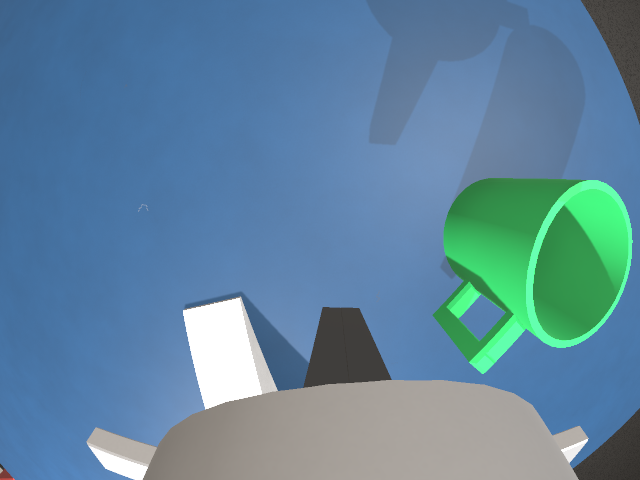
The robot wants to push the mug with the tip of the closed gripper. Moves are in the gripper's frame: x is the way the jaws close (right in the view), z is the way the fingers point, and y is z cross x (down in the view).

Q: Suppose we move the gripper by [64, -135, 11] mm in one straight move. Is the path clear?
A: Yes
